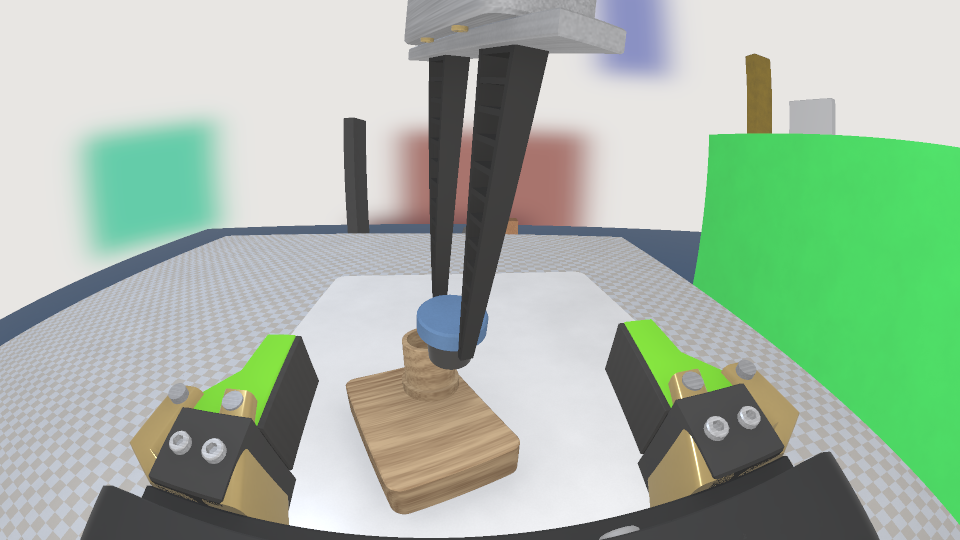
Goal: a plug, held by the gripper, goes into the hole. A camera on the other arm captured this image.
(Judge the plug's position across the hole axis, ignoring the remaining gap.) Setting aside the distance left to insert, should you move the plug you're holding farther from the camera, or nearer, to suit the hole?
Farther
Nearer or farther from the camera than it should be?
nearer
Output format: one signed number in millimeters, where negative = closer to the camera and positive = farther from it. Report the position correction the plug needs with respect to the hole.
24.2
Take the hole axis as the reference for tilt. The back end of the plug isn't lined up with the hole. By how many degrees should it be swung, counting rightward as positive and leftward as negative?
-4°
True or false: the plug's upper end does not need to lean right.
true
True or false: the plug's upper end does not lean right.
false
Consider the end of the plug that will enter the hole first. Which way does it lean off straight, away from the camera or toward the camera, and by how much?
Away from the camera, 11°
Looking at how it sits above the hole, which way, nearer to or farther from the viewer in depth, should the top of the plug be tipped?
Away from the viewer
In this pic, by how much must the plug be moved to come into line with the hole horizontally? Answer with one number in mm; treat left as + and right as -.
+10.8 mm
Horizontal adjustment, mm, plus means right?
-10.8 mm
